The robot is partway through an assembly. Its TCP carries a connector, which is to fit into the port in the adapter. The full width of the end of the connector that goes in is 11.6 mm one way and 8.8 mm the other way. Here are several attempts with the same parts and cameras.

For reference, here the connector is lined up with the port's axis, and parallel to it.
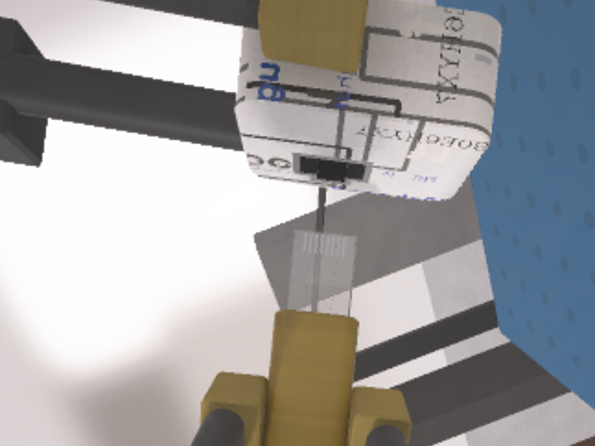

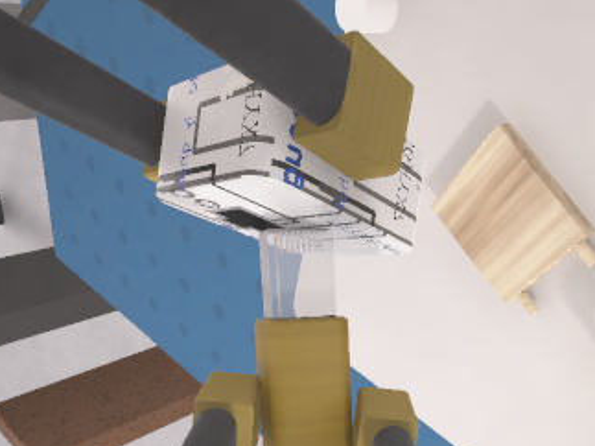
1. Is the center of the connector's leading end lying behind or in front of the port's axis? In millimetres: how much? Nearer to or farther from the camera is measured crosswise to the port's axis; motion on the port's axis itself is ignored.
5.6 mm in front

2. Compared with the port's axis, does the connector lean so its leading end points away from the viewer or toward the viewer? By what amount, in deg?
6.5 degrees toward
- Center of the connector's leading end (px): [295, 231]
